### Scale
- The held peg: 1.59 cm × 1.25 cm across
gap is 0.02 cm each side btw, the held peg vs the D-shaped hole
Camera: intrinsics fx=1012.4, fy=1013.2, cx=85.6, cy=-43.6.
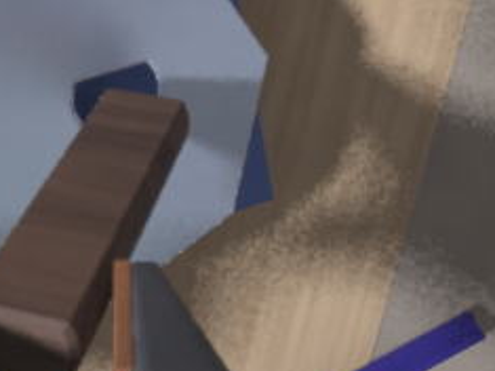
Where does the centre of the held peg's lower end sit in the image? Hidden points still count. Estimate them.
x=145, y=115
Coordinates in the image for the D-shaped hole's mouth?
x=118, y=96
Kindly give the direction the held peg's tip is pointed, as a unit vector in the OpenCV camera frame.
[0.31, -0.32, 0.89]
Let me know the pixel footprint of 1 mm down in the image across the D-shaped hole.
5.1
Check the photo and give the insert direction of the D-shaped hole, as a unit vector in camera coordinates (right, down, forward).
[-0.21, -0.26, 0.94]
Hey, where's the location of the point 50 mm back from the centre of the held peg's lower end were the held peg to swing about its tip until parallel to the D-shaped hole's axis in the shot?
x=253, y=278
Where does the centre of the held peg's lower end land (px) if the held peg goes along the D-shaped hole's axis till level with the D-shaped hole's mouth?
x=127, y=87
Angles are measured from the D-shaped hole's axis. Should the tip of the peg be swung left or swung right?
It should be swung left.
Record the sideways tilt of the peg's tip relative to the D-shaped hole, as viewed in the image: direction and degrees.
Right, 31°
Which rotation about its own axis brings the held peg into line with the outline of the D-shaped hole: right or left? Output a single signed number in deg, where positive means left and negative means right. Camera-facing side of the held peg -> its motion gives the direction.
13
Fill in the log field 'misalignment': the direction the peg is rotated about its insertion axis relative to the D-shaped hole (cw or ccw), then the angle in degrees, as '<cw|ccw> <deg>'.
cw 13
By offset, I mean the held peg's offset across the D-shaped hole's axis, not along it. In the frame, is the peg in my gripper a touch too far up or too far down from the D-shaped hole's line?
up
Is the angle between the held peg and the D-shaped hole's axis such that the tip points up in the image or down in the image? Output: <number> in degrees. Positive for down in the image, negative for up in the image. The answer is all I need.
-4
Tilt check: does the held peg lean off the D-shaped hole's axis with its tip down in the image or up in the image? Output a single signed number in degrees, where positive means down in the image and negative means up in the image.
-4
